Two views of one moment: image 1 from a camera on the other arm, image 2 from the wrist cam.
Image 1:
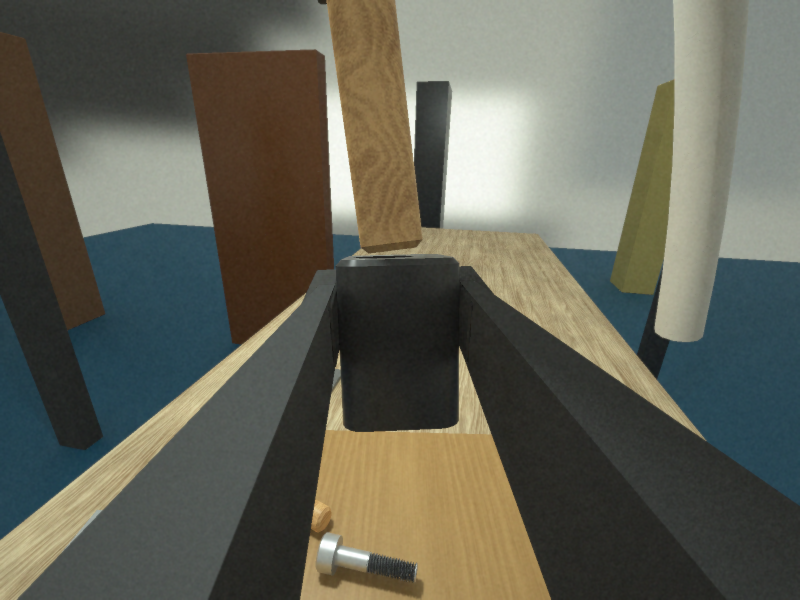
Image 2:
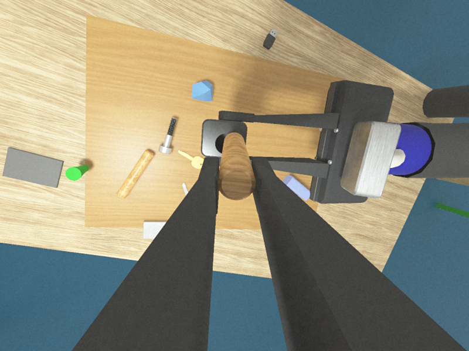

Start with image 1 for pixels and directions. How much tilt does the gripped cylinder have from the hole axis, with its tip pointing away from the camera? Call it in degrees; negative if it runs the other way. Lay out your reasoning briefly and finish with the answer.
Tip at (392, 250)
50 mm back along its center line: (369, 66)
If it were straight, that would be at (388, 63)
The difference has a component of 1.3 px away from the camera
At about 1.77 px/mm, that's 1.3 / 1.77 = 0.7 mm
Its tail end leans asin(0.7 / 50) = 1° that way, so its tip points toward the camera
Final answer: -1
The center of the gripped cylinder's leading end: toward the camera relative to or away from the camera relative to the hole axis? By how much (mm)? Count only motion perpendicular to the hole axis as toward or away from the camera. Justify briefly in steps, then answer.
Tip at (392, 250), hole at (383, 256)
Gap along the axis ≈ 2.1 mm
Pushed straight in, it lands at (392, 257)
Its miss has a component of 0.9 px toward the camera
Scale that way ≈ 0.12 px/mm
Offset = 0.9 / 0.12 = 7.5 mm
Final answer: Toward, 7.5 mm
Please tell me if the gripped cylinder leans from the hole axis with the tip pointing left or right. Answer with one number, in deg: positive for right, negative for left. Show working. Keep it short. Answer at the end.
Tip at (392, 250)
50 mm back along its center line: (369, 66)
If it were straight, that would be at (388, 63)
The difference has a component of 19.0 px left
At about 3.69 px/mm, that's 19.0 / 3.69 = 5.1 mm
Its tail end leans asin(5.1 / 50) = 6° that way, so its tip points right
Final answer: 6
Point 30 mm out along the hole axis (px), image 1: (380, 156)
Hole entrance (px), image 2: (225, 144)
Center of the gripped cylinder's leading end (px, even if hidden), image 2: (234, 142)
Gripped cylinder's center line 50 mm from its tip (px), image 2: (234, 156)
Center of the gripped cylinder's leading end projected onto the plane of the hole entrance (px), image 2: (233, 141)
